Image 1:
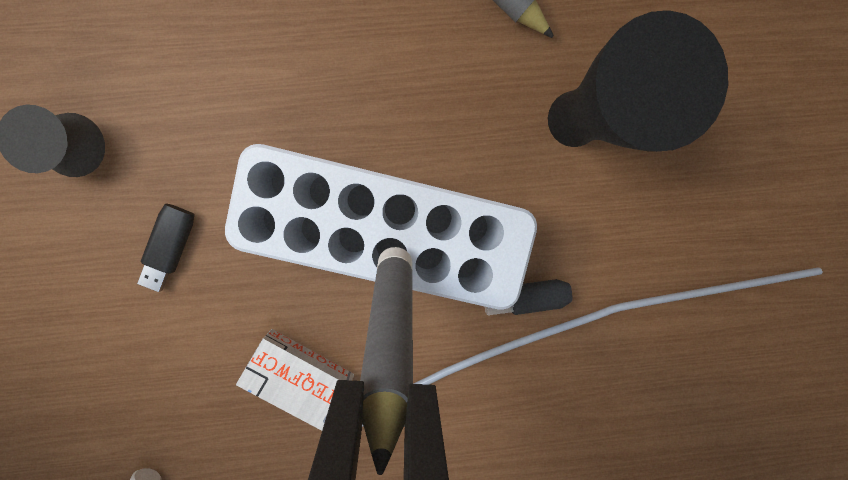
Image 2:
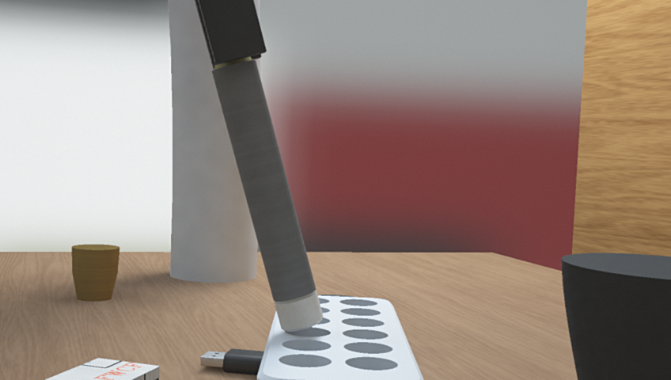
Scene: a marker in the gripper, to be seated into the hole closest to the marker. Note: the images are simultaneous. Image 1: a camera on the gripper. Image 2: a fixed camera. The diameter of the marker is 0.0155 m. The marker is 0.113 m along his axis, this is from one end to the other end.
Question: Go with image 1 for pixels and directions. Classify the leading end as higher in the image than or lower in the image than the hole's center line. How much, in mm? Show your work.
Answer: Leading end at (395, 261), hole at (390, 255)
Gap along the axis ≈ 3.0 mm
Pushed straight in, it lands at (395, 260)
Its miss has a component of 5.3 px toward the bottom of the picture
Scale that way ≈ 2.15 px/mm
Offset = 5.3 / 2.15 = 2.5 mm
So: Lower, 2.5 mm
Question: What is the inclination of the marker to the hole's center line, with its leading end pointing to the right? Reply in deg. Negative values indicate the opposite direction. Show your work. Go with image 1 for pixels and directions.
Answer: Leading end at (395, 261)
50 mm back along its center line: (390, 322)
If it were straight, that would be at (394, 282)
The difference has a component of 4.0 px to the left
At about 2.85 px/mm, that's 4.0 / 2.85 = 1.4 mm
Its tail end leans asin(1.4 / 50) = 2° that way, so its leading end points to the right
So: 2
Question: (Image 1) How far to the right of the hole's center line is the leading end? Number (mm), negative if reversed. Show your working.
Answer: Leading end at (395, 261), hole at (390, 255)
Gap along the axis ≈ 3.0 mm
Pushed straight in, it lands at (395, 260)
Its miss has a component of 5.2 px to the right
Scale that way ≈ 2.17 px/mm
Offset = 5.2 / 2.17 = 2.4 mm
So: 2.4
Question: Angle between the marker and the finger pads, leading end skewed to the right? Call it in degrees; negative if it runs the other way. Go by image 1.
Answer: 0
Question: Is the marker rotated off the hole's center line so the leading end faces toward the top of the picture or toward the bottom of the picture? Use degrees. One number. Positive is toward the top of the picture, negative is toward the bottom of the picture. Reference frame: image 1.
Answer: 17
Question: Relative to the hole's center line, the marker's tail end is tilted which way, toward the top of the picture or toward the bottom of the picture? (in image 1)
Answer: Down
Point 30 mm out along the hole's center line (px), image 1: (388, 265)
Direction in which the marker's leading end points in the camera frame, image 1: [-0.03, -0.40, 0.92]
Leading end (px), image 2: (302, 324)
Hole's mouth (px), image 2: (307, 331)
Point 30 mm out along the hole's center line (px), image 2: (311, 247)
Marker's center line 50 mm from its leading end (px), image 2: (266, 188)
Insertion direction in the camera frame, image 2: [-0.05, 1.00, 0.05]
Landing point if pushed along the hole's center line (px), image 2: (302, 333)
